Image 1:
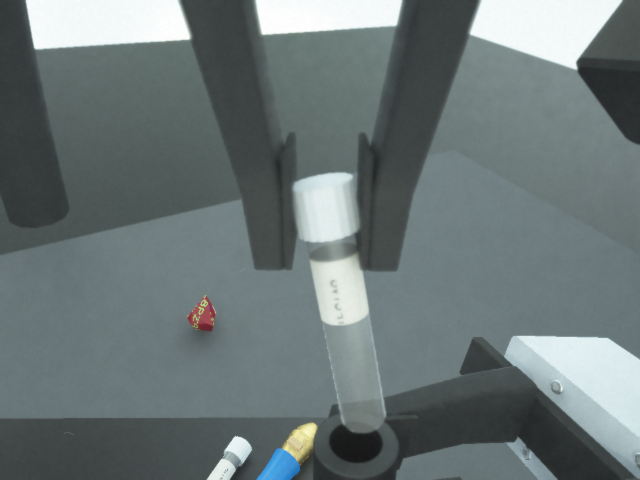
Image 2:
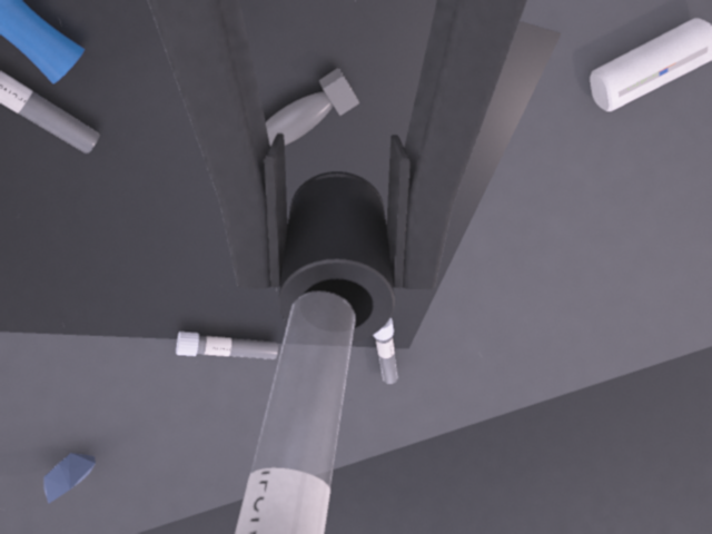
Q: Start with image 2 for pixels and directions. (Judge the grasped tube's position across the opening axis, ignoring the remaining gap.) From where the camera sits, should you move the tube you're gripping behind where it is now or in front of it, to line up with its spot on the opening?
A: Behind
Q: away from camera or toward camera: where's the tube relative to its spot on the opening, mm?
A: toward camera, 3.1 mm
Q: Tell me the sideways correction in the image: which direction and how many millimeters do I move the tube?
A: Right, 2.3 mm
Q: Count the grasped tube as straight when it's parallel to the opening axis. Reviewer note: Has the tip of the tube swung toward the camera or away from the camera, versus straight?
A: The tip has swung 9° toward the camera.
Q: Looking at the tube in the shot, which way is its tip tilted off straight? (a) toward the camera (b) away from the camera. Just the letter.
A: a
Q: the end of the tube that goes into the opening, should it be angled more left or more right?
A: left
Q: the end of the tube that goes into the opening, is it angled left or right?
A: right
